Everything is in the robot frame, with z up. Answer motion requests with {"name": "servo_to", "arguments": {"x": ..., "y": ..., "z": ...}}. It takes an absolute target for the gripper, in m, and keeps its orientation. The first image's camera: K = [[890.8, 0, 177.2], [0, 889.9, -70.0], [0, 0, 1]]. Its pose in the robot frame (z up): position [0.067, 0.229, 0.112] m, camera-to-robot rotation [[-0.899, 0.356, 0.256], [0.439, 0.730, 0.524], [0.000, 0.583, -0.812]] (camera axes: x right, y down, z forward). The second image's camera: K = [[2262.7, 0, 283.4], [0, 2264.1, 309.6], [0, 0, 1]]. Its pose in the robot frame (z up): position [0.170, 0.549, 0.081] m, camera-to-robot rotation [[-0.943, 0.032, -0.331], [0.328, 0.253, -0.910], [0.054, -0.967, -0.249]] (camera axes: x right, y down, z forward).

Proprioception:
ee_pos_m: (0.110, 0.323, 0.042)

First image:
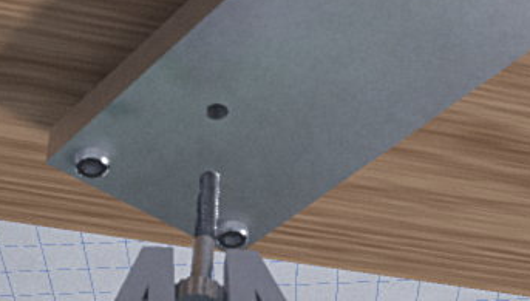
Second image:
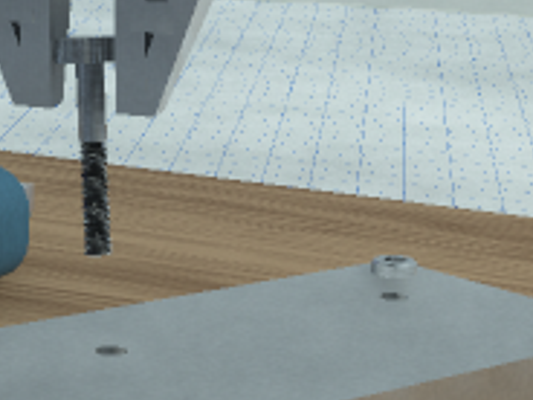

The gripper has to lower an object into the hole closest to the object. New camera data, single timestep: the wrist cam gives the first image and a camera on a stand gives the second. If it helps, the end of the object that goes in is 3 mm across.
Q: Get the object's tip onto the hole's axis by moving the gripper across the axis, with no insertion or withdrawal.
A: {"name": "servo_to", "arguments": {"x": 0.108, "y": 0.322, "z": 0.042}}
